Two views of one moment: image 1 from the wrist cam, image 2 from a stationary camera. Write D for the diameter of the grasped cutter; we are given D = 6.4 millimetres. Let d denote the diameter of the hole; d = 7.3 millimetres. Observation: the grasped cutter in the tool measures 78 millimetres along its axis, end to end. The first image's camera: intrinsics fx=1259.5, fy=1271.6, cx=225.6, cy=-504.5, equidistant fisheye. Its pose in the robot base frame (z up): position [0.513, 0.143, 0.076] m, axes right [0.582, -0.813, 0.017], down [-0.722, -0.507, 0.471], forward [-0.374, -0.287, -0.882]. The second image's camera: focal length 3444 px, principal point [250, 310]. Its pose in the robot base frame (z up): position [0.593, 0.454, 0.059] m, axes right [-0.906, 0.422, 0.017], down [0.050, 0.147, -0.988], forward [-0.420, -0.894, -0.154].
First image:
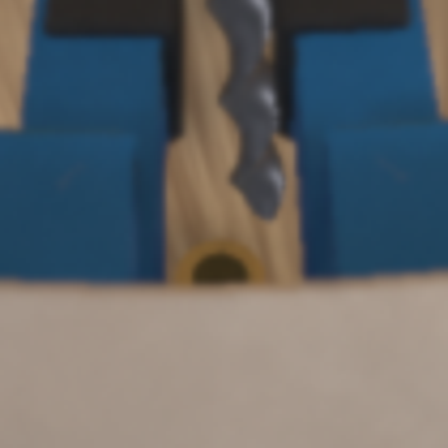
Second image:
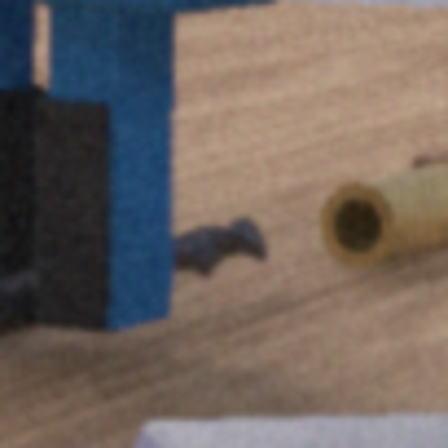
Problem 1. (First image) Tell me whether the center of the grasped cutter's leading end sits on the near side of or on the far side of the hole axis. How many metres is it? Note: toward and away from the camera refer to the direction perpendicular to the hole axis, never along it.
0.000 m
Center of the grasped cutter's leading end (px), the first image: [258, 201]
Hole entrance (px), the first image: [220, 276]
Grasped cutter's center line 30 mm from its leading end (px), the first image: [242, 50]
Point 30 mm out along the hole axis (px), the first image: [215, 156]
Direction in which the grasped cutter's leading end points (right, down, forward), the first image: [0.07, 0.88, 0.47]
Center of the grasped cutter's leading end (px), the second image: [253, 239]
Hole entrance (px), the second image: [357, 225]
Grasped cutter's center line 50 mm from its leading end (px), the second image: [65, 289]
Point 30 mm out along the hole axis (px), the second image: [248, 251]
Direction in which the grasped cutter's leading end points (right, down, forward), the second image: [0.43, -0.13, 0.89]
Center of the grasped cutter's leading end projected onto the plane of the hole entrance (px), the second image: [325, 223]
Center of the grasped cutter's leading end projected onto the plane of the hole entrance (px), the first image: [258, 275]
